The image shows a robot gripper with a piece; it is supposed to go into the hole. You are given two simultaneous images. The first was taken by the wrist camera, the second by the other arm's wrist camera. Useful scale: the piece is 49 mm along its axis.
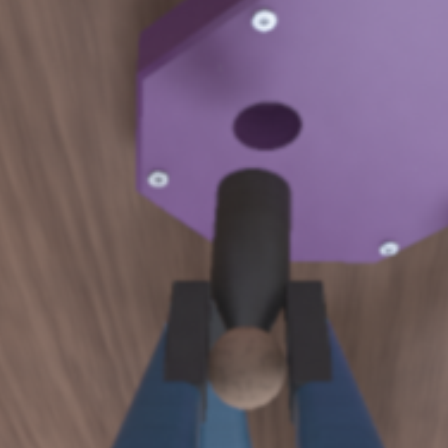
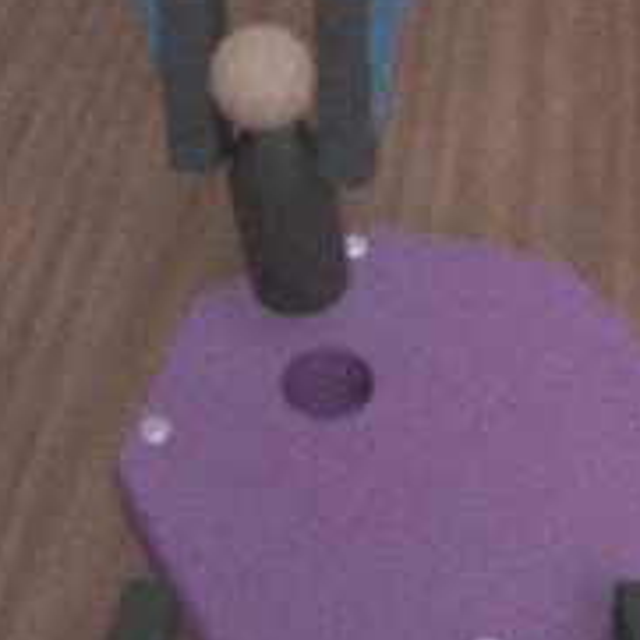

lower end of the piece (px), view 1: (254, 190)
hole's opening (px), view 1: (267, 126)
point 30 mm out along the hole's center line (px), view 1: (276, 227)
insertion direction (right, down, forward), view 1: [-0.05, -0.71, 0.70]
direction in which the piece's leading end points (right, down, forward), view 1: [0.04, -0.73, 0.68]
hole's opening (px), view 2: (327, 383)
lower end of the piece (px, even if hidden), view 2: (301, 281)
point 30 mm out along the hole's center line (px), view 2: (322, 265)
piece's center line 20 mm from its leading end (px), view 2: (284, 193)
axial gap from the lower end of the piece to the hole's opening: 22.2 mm
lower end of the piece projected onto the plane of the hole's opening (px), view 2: (306, 366)
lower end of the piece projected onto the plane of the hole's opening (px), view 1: (249, 118)
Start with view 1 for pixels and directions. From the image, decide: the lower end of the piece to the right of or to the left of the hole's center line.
left
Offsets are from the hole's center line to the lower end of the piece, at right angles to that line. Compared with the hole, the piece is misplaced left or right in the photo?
Left
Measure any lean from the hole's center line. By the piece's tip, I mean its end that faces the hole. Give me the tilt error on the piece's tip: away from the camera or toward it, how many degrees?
Toward the camera, 2°
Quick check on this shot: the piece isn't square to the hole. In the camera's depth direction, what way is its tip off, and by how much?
Toward the camera, 2°
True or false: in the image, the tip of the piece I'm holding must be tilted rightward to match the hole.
False
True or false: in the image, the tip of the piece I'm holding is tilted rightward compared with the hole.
True
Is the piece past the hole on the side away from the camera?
No
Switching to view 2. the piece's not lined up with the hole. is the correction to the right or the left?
to the right
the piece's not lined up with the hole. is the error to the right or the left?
to the left
